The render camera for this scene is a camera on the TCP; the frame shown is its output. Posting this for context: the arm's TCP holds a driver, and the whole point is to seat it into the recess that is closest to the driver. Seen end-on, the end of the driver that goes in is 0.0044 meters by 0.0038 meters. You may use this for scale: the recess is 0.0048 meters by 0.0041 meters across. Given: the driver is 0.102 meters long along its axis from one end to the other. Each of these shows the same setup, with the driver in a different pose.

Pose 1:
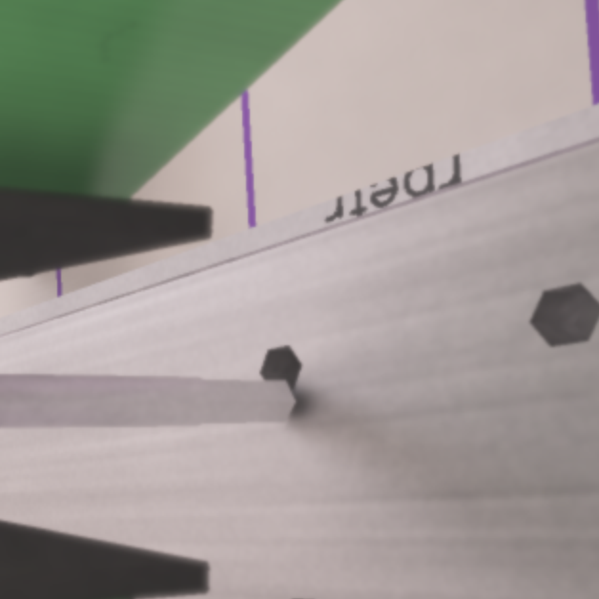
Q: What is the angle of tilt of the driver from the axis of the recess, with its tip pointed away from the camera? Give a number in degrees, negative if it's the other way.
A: 0
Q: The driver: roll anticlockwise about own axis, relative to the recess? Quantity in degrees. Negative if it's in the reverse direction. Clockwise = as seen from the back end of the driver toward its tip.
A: -7
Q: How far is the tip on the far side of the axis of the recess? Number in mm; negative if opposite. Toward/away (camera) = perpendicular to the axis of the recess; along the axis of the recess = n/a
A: -0.5
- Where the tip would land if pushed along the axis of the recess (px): [284, 401]

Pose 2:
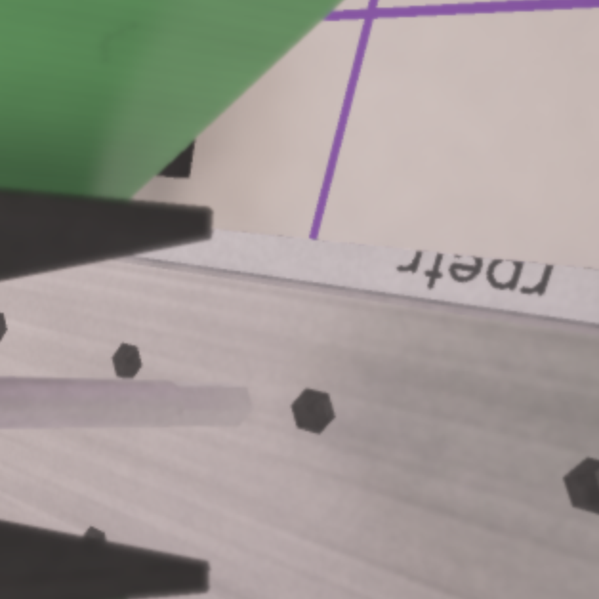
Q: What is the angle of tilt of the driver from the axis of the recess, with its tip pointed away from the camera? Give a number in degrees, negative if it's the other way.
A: 1
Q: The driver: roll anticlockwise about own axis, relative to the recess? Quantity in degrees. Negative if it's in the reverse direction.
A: 2
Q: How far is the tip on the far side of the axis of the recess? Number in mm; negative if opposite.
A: 3.1
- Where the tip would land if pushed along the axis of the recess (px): [282, 401]

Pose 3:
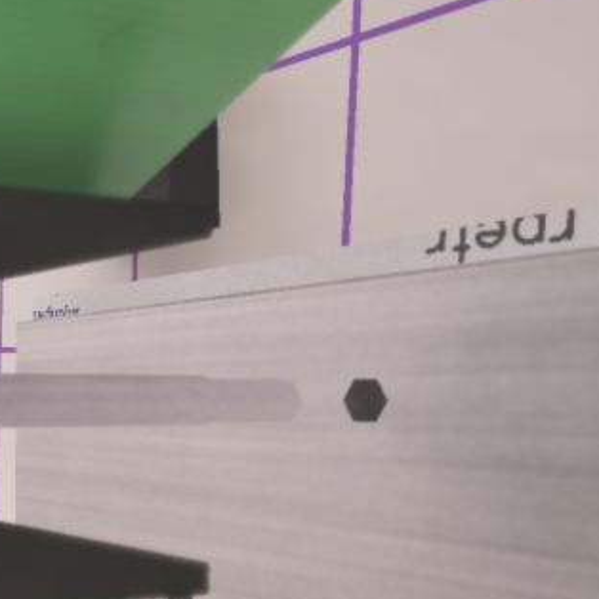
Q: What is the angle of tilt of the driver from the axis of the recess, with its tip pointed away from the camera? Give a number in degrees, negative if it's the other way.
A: 0
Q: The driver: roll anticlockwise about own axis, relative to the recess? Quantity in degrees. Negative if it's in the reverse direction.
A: 0
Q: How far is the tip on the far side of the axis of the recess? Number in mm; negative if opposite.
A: 0.0
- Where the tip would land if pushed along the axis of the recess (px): [364, 400]

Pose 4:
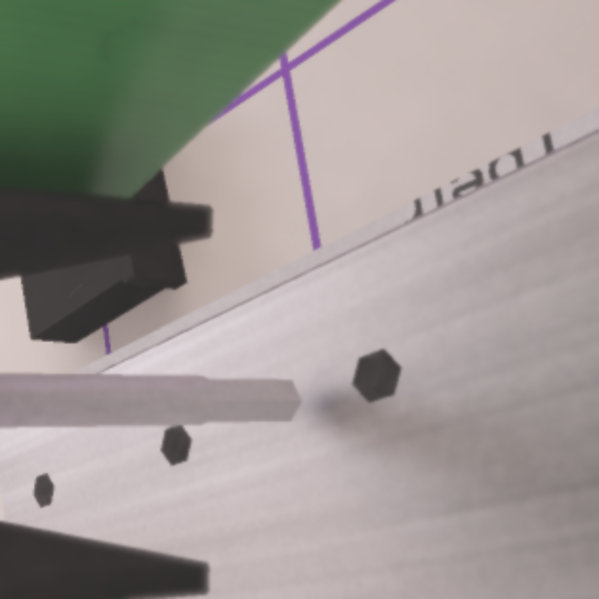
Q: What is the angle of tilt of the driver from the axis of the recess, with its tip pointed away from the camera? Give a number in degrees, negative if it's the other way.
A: 0
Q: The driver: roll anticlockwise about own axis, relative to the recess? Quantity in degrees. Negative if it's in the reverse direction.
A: -17
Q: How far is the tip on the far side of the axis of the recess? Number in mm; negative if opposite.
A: 7.1
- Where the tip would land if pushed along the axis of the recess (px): [301, 401]

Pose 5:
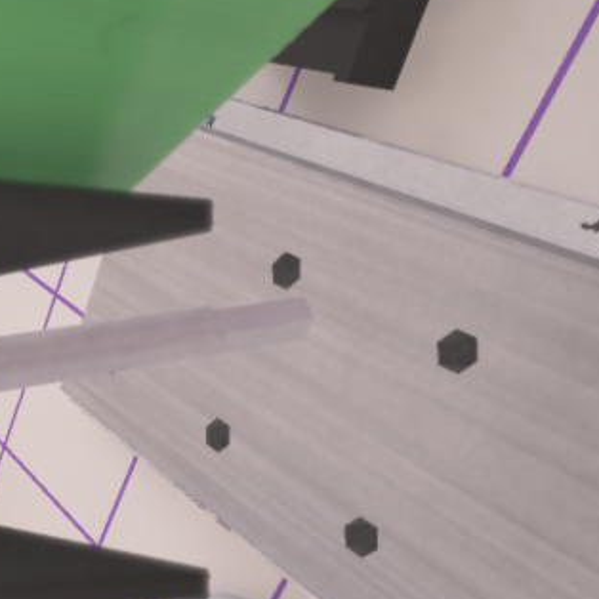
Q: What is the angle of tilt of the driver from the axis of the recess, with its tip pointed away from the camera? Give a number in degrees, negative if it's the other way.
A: -2
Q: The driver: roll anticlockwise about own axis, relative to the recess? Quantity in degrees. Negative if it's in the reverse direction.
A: 18
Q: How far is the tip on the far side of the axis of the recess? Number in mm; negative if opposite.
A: -4.0
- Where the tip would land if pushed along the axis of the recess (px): [500, 325]

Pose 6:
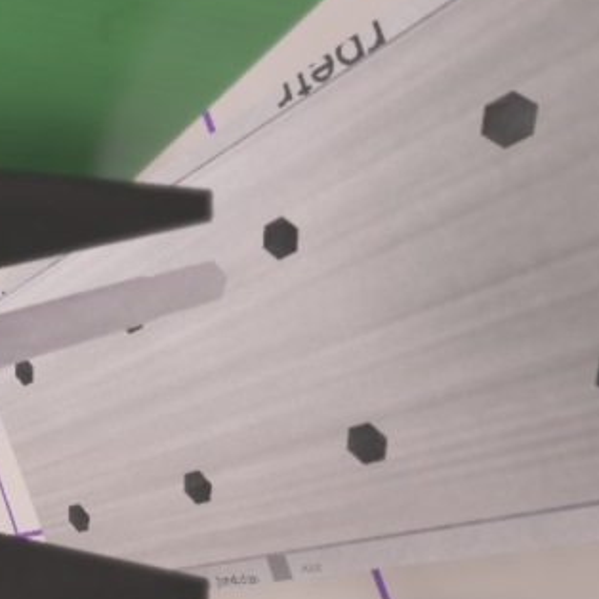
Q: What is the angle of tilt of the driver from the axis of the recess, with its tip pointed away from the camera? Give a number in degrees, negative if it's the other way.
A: 6
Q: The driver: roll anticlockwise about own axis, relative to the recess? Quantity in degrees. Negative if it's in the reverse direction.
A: -14
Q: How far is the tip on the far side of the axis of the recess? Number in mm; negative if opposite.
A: -2.4
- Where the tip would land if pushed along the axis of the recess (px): [305, 257]

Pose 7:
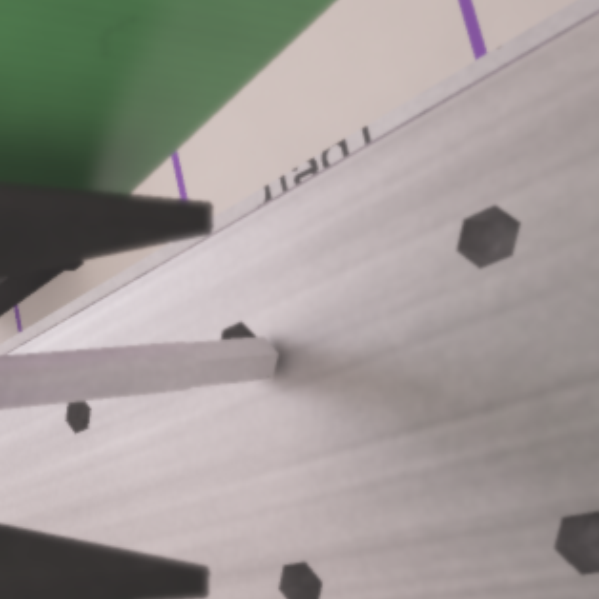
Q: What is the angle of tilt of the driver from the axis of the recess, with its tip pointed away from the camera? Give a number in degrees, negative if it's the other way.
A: 1
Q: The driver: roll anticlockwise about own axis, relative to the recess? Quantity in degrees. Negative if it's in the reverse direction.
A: -7
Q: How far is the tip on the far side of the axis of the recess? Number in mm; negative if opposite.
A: -2.9
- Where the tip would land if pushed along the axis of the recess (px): [262, 358]
